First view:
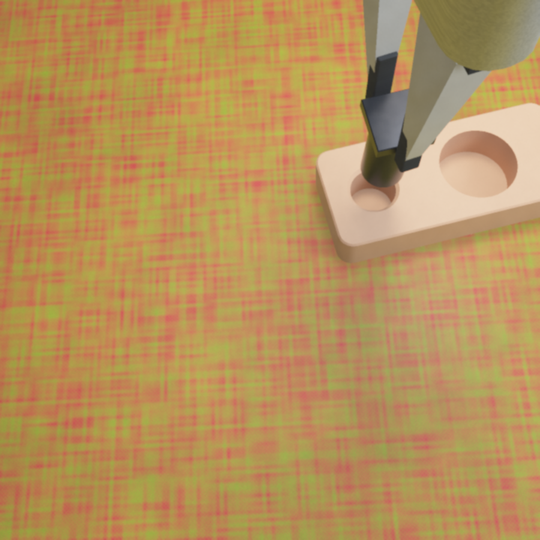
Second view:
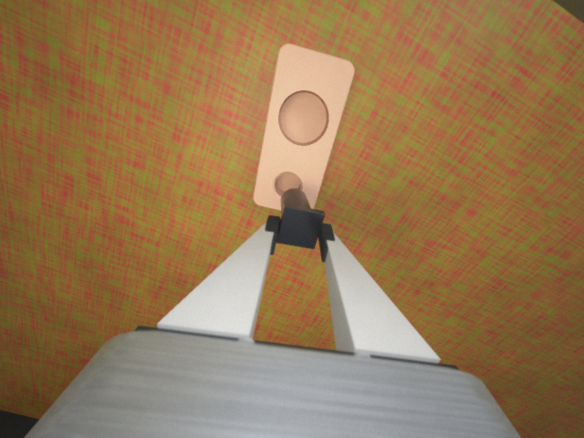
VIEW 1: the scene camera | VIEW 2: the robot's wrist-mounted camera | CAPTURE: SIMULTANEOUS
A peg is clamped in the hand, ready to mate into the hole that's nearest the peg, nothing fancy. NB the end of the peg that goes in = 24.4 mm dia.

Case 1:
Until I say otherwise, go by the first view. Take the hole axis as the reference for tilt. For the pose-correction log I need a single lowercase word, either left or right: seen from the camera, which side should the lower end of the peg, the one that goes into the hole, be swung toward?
right
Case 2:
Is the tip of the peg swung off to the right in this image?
No.
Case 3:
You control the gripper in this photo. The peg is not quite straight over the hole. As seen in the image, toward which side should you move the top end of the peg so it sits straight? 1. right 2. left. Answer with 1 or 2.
2
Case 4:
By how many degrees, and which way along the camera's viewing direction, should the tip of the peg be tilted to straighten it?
5.3° toward the camera
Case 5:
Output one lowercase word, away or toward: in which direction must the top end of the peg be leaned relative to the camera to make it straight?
away
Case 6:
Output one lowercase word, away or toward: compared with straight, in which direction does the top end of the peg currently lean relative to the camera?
toward
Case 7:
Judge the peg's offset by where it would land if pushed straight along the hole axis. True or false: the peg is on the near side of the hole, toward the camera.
True
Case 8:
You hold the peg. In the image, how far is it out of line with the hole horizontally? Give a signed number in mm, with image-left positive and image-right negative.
-3.0 mm
